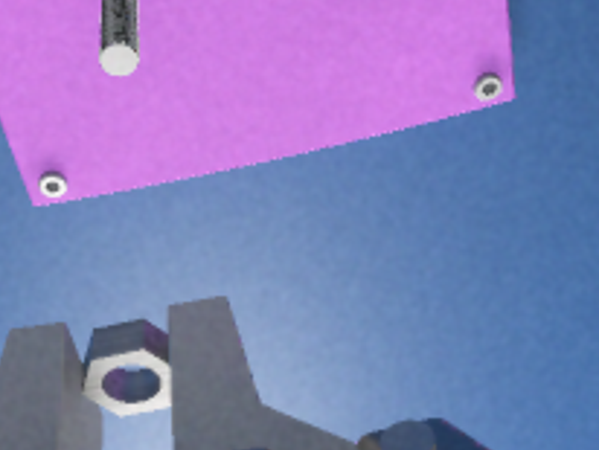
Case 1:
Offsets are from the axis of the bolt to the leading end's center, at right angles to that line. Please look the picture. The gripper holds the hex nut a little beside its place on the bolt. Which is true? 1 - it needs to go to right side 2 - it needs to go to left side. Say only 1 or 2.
2
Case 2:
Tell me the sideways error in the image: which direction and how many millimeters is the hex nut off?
Right, 1.7 mm
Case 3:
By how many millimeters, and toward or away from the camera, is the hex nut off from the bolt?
6.0 mm away from the camera.
